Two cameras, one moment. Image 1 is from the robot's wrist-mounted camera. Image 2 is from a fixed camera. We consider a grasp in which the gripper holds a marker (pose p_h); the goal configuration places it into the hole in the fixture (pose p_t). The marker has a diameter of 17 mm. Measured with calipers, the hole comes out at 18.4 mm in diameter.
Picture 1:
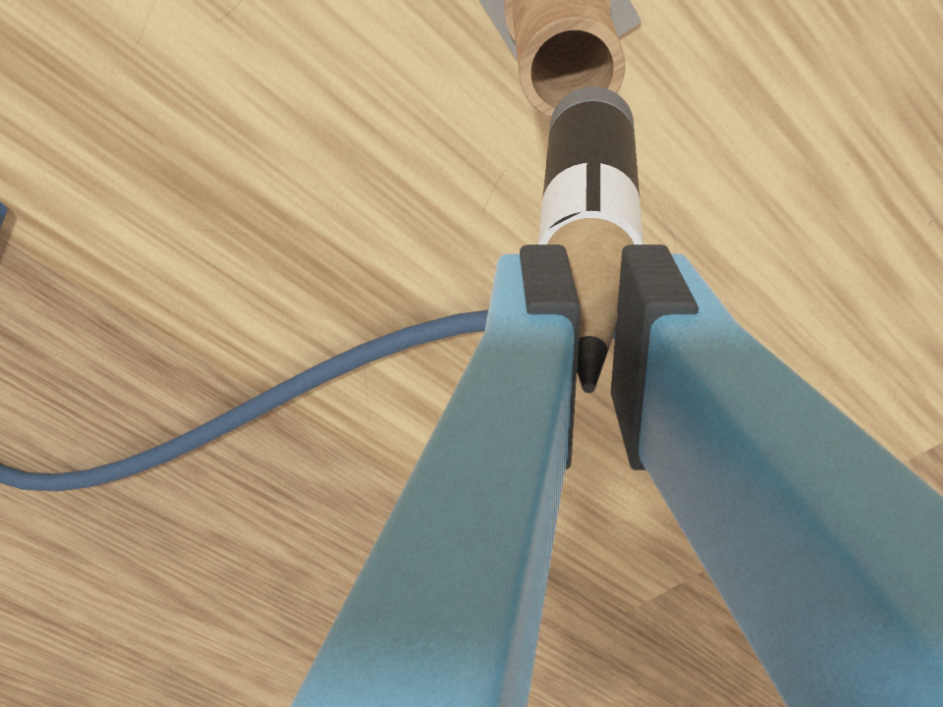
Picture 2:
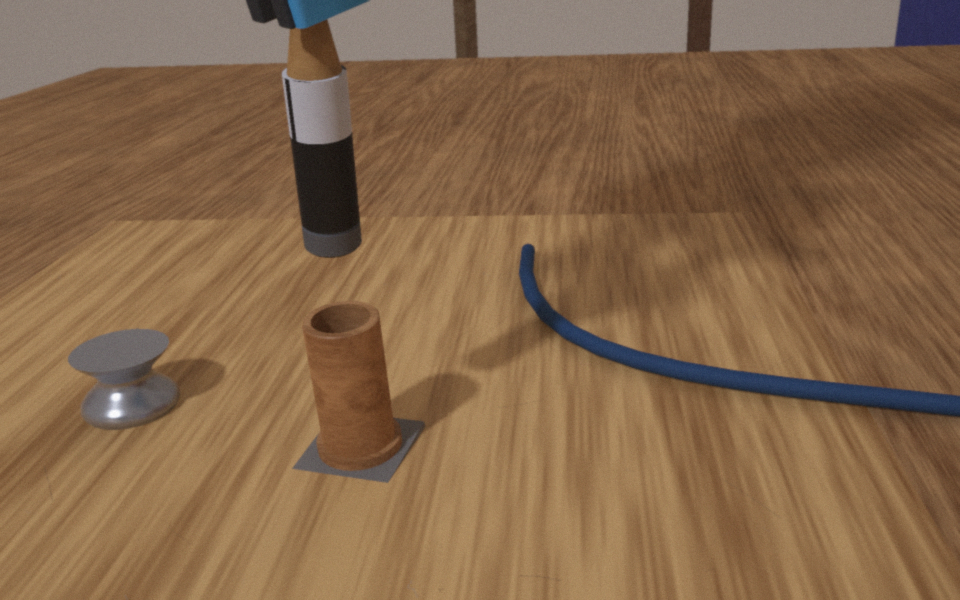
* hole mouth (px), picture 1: (572, 71)
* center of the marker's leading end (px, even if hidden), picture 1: (591, 125)
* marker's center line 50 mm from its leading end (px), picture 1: (590, 250)
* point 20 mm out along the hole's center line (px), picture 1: (580, 107)
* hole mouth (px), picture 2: (340, 318)
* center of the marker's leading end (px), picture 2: (333, 245)
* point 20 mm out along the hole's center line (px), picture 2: (331, 258)
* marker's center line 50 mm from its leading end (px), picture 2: (315, 81)
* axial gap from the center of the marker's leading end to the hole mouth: 22.9 mm
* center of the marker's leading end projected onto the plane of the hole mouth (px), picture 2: (343, 313)
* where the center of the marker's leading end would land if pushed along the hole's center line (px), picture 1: (581, 82)
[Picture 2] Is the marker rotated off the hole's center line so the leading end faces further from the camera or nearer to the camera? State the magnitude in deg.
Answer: further, 6°
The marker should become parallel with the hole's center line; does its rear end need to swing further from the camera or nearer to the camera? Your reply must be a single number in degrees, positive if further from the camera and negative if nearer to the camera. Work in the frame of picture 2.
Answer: +6
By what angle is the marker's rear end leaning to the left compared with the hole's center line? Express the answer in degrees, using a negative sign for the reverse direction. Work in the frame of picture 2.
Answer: -2
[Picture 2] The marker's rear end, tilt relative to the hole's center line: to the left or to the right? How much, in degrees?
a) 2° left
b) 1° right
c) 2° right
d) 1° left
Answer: c
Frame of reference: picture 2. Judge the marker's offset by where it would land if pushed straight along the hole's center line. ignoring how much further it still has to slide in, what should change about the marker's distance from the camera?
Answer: make it closer
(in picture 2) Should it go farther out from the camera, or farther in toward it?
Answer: Farther in toward the camera, 3.1 mm.
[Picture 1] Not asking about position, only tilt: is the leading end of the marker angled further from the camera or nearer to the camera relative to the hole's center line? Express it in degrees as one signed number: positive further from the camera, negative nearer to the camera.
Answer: +3
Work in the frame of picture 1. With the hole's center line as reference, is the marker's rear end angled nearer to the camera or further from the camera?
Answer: nearer
